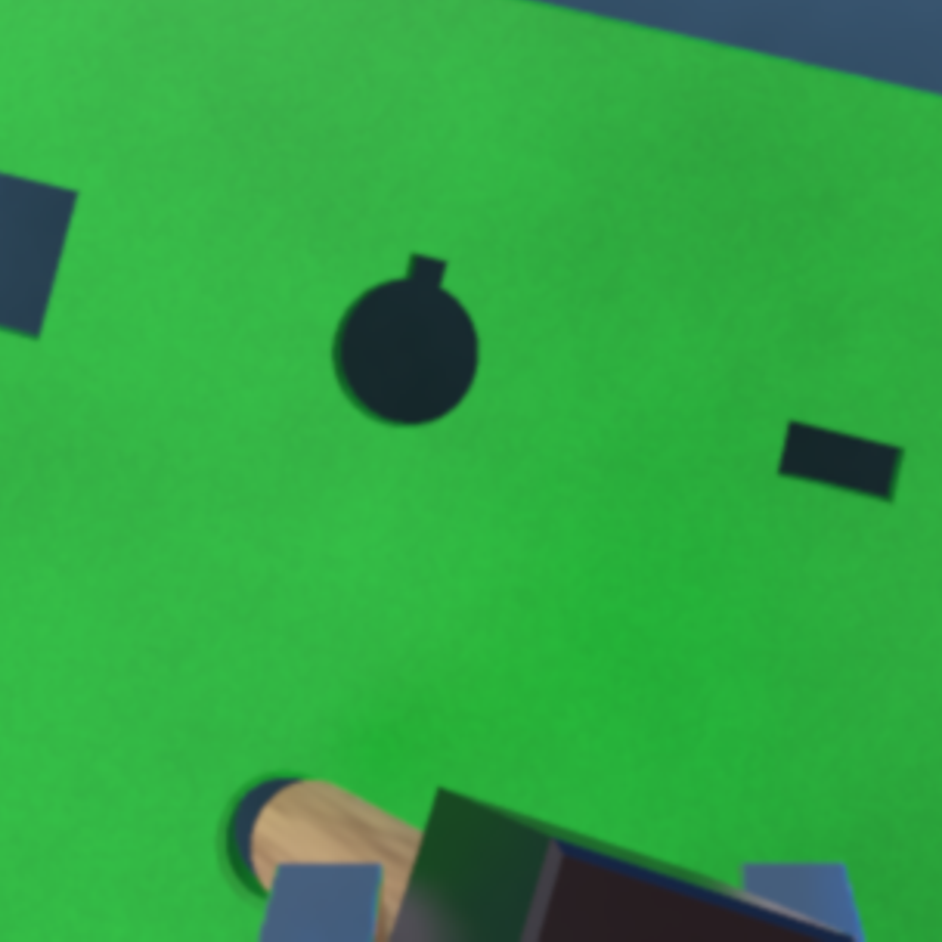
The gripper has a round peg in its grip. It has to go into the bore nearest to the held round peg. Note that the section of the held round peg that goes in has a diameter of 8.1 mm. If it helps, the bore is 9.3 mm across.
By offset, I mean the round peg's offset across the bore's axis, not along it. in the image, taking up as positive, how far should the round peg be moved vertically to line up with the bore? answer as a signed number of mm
-3 mm

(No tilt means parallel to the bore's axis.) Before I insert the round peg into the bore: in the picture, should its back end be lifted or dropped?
Dropped

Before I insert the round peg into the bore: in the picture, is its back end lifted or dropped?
Lifted

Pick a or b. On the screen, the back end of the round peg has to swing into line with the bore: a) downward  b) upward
a

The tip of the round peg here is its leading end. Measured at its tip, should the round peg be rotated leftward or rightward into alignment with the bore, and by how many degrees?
Rightward, 24°

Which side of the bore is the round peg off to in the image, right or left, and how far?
Right, 4 mm

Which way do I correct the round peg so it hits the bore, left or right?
left
